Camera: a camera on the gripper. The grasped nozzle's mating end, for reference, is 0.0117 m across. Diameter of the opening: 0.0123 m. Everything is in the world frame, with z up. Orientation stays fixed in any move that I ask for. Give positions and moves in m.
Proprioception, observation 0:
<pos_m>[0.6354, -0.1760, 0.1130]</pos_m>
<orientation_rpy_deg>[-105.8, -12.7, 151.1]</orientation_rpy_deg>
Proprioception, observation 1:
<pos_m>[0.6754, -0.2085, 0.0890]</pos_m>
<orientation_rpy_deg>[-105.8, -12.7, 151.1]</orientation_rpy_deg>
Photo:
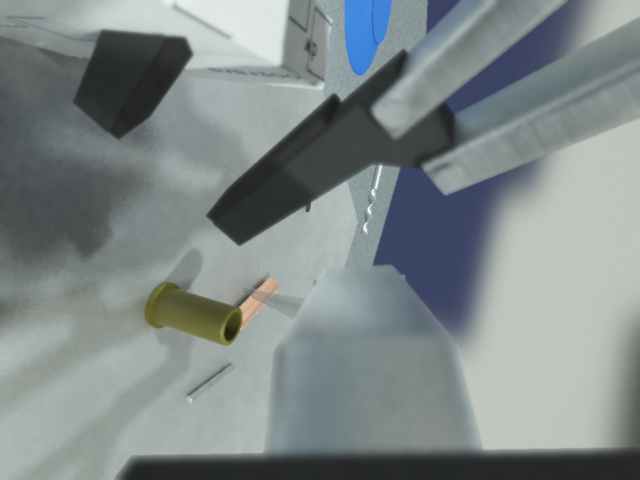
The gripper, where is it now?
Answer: [0.6754, -0.2085, 0.0890]
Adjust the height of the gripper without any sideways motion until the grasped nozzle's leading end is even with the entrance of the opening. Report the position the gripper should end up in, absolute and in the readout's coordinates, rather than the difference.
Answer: [0.6754, -0.2085, 0.0863]
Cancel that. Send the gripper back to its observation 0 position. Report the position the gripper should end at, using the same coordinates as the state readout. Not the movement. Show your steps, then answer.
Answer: Now at [0.6754, -0.2085, 0.0890]
Move by [-0.0400, 0.0325, 0.0240]
x: 0.6754 - 0.0400 = 0.6354
y: -0.2085 + 0.0325 = -0.1760
z: 0.0890 + 0.0240 = 0.1130
So: [0.6354, -0.1760, 0.1130]
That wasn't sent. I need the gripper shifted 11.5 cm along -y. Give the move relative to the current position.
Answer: [0.0000, -0.1150, 0.0000]
